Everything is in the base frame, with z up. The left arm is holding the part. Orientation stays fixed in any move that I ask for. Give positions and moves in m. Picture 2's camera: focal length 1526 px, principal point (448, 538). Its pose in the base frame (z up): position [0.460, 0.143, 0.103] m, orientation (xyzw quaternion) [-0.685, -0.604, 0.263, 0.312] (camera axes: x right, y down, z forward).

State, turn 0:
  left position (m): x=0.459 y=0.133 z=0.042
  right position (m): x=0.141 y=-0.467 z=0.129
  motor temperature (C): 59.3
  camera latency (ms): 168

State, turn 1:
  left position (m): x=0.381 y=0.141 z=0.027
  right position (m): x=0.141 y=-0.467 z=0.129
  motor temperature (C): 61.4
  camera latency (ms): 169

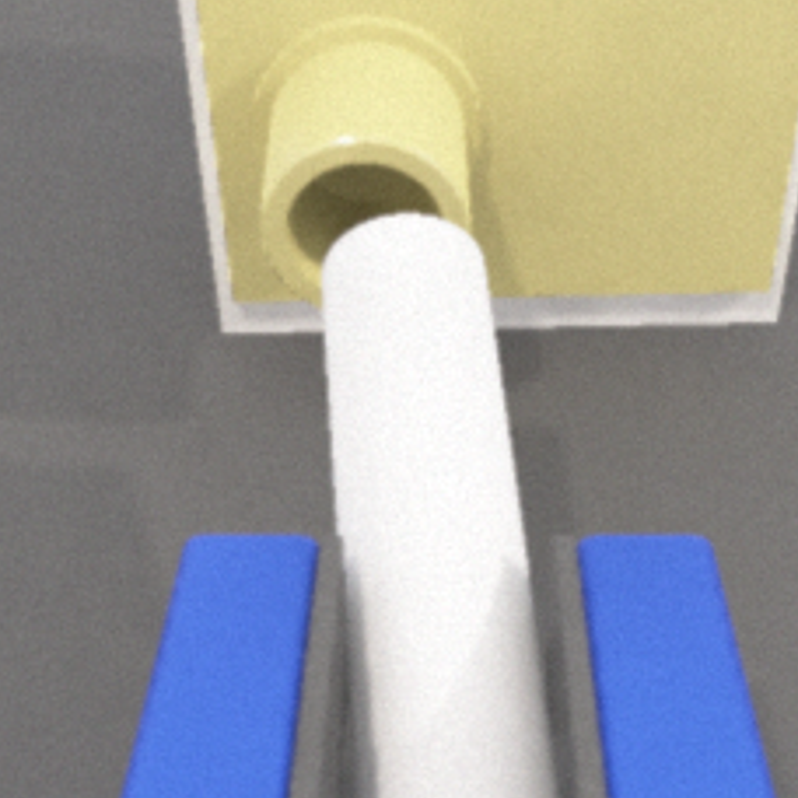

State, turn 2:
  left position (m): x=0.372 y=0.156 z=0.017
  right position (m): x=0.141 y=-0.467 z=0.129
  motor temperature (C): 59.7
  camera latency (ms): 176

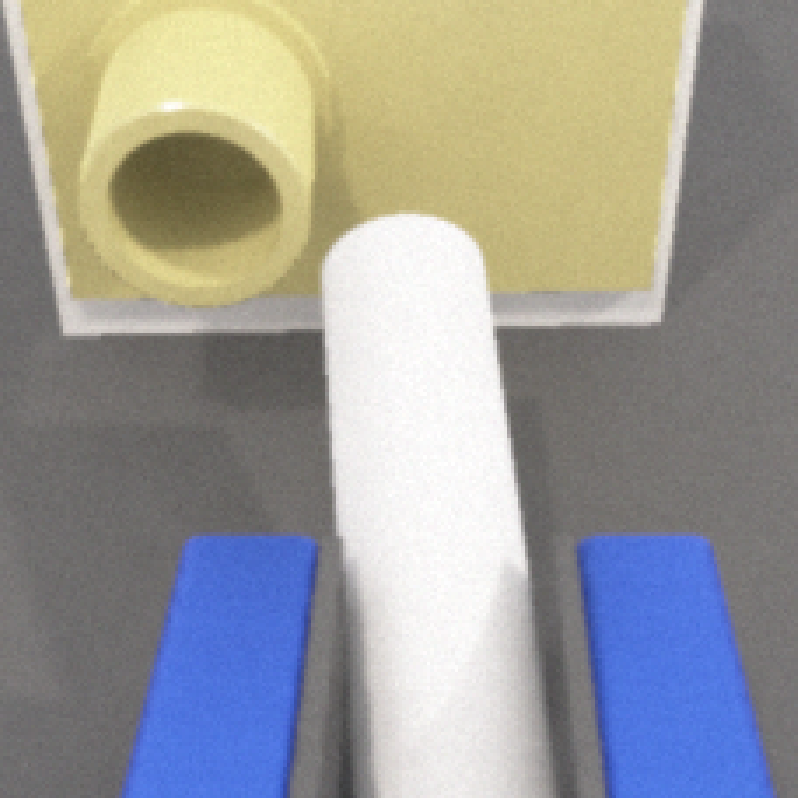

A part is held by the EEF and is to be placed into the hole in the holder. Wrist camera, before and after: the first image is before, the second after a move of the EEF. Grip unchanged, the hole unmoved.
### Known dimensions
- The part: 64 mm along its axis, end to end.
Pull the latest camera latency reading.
176 ms
